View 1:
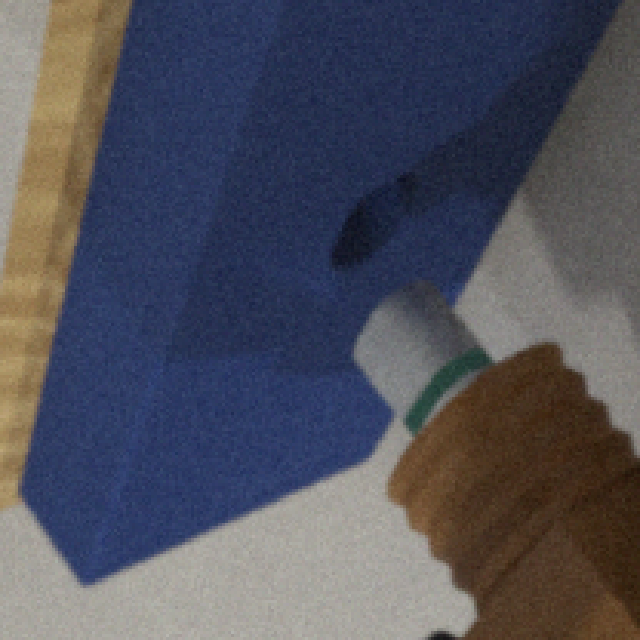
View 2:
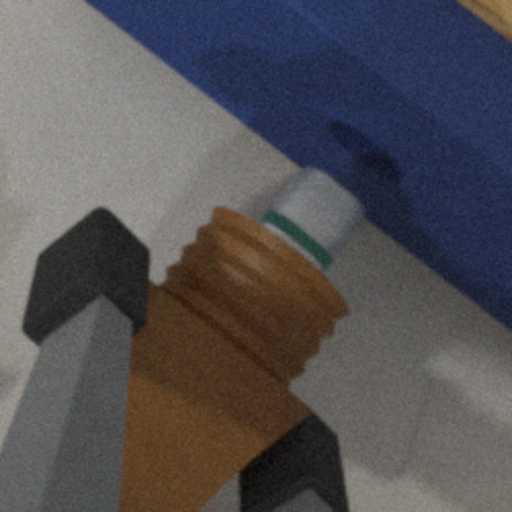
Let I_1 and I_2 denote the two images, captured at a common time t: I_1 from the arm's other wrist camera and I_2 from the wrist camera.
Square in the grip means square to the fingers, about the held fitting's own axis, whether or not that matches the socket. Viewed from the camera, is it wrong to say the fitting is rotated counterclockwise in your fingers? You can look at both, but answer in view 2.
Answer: No
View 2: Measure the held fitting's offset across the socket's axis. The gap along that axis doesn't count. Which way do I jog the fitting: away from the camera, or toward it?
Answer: away
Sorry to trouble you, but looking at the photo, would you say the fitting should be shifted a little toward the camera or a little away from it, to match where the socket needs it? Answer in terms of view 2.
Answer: away
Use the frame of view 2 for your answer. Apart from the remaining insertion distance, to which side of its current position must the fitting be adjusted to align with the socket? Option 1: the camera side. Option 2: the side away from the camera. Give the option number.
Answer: 2
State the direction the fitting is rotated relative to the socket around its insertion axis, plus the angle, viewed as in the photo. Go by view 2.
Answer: clockwise, 5.7°
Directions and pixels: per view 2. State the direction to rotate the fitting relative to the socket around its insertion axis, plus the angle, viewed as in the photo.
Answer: counterclockwise, 5.7°
